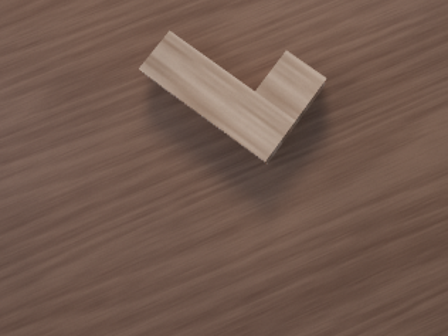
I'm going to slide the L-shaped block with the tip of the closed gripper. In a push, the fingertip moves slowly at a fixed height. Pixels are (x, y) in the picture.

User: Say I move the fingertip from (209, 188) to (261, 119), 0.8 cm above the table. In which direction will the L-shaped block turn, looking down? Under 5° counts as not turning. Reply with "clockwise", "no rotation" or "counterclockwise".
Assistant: counterclockwise
